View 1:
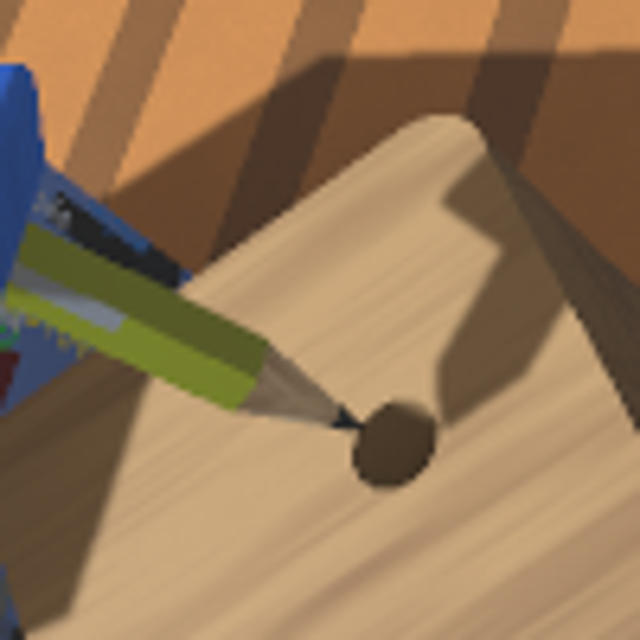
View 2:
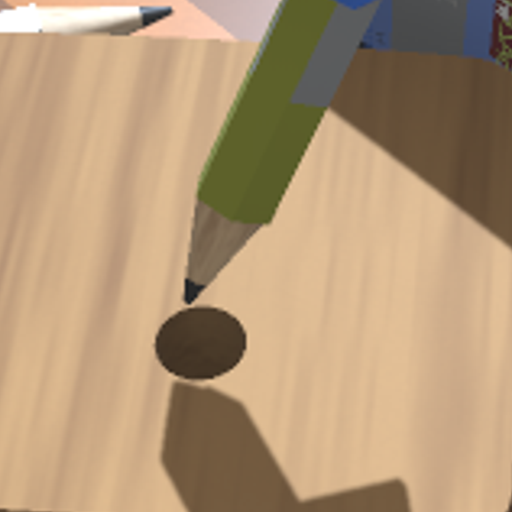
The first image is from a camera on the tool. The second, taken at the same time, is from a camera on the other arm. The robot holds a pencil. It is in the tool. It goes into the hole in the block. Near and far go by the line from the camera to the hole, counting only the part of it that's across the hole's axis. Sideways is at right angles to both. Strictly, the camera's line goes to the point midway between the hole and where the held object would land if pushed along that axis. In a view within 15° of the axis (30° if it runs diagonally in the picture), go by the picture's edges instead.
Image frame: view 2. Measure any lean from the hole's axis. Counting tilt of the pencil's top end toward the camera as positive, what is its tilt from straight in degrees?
-17.4°
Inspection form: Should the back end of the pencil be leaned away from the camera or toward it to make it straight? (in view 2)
The back end should be leaned 17.4° toward the camera.
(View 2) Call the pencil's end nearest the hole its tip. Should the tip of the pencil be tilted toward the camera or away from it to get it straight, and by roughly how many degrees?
Away from the camera, 17.4°
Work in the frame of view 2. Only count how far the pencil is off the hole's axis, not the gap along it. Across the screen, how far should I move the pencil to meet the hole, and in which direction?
0.8 mm to the right
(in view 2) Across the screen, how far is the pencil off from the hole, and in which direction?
0.8 mm to the left
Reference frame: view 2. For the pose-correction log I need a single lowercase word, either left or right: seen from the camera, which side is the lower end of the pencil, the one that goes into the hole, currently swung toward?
left
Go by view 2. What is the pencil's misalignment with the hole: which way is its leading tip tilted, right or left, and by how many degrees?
Left, 26.0 degrees
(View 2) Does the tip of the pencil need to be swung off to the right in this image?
Yes.
